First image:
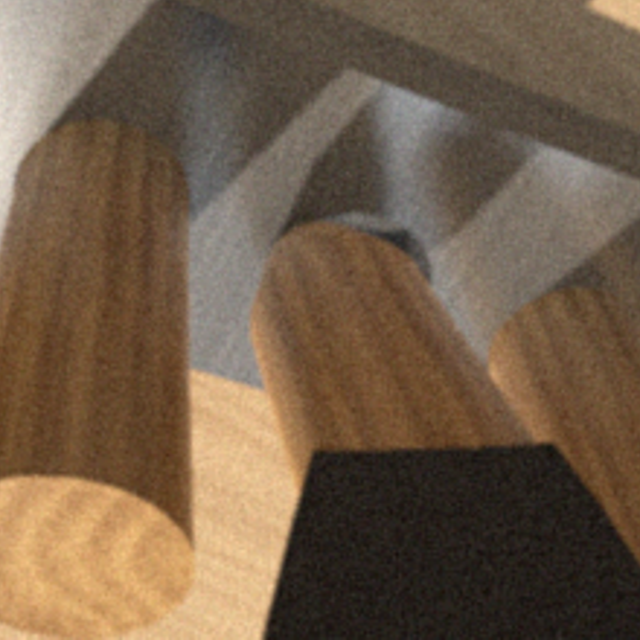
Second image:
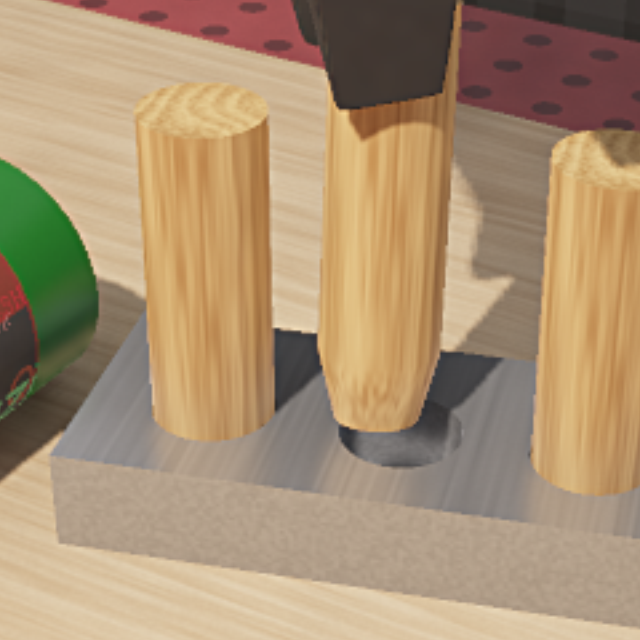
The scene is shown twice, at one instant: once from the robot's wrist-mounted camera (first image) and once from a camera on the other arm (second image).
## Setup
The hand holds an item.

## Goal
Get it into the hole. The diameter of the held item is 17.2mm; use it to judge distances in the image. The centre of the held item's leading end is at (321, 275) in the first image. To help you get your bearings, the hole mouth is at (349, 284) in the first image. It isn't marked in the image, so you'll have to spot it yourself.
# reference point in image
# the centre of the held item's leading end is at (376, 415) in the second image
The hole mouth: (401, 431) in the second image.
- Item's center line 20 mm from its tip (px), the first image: (364, 367)
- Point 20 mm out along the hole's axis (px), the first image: (377, 412)
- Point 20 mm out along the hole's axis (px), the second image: (403, 310)
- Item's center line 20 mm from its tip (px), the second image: (382, 281)
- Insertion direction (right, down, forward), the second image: [-0.05, 0.85, 0.53]
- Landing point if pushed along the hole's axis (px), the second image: (375, 424)
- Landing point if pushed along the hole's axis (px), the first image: (319, 267)

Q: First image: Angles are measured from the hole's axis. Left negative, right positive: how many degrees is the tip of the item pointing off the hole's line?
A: -6°

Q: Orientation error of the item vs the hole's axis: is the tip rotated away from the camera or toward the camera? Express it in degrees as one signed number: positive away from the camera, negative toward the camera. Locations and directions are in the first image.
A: 10

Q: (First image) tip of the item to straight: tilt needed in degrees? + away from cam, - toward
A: -10°

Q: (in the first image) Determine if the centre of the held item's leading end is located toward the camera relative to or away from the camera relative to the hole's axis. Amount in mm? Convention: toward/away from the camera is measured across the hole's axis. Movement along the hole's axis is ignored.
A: 3 mm toward

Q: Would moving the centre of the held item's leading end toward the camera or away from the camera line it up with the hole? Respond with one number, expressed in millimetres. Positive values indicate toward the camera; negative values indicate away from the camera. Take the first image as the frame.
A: -3

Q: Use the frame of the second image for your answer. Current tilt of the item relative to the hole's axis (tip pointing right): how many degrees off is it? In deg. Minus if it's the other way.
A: -2
